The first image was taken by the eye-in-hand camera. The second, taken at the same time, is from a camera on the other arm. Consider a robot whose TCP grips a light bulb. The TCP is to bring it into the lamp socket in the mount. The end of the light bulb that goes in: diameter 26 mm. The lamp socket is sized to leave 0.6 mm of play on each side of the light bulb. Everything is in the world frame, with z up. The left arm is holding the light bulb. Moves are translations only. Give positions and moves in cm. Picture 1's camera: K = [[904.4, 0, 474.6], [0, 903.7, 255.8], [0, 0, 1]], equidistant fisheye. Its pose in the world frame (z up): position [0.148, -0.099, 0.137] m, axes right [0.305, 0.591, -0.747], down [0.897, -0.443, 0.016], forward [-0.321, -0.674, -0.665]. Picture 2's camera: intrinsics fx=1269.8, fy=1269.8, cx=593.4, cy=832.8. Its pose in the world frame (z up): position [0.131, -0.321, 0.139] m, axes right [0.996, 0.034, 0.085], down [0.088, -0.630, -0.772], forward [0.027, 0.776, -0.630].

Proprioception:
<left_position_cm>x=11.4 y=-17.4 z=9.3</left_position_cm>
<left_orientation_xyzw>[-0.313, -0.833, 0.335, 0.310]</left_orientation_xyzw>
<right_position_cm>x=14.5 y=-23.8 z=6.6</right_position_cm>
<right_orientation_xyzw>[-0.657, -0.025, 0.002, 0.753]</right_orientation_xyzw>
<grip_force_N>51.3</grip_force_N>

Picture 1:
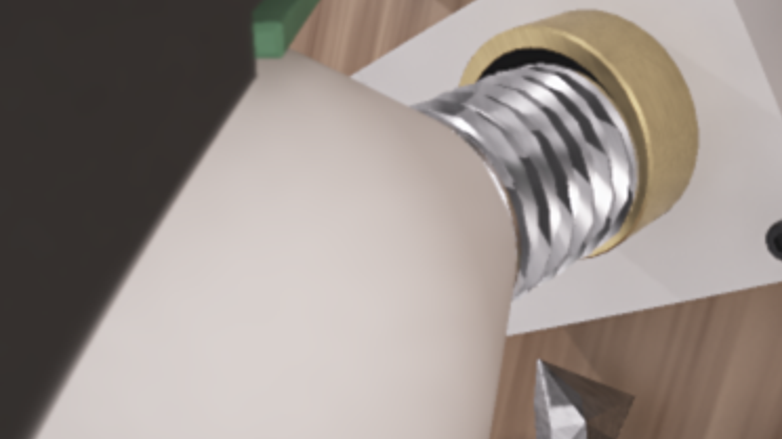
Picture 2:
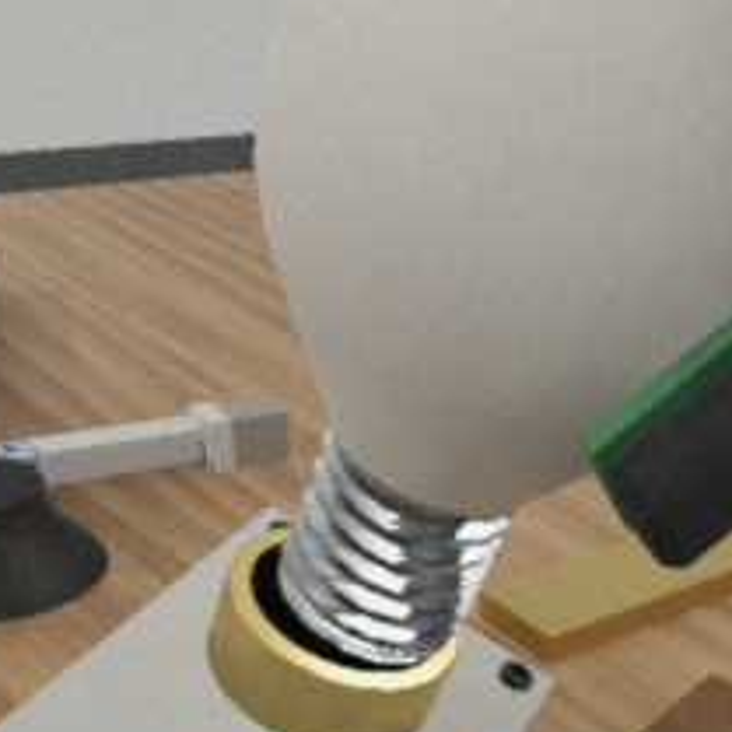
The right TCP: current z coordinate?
6.6 cm

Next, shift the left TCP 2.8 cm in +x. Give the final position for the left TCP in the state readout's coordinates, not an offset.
x=14.2 y=-17.4 z=9.3

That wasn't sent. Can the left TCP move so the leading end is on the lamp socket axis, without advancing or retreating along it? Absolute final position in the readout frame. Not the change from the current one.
x=11.2 y=-17.6 z=9.4
